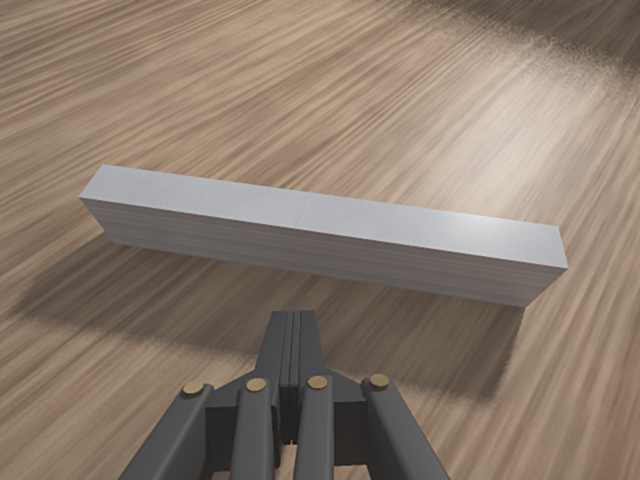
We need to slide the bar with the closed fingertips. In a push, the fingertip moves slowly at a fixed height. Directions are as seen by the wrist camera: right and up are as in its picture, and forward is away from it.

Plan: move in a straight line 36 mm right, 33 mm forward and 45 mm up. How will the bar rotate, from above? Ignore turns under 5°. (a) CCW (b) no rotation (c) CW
a
